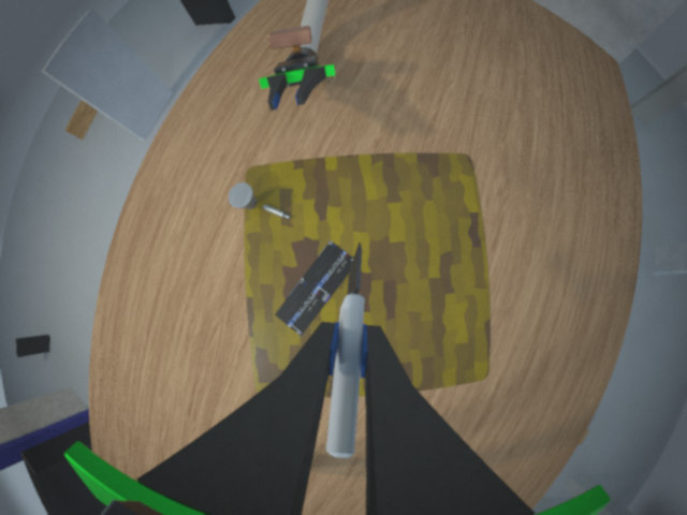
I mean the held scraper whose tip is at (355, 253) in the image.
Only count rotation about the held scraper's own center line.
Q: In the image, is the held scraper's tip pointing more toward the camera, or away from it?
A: Away
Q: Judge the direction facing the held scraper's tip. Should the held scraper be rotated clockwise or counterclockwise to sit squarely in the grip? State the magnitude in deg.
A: Clockwise, 11°
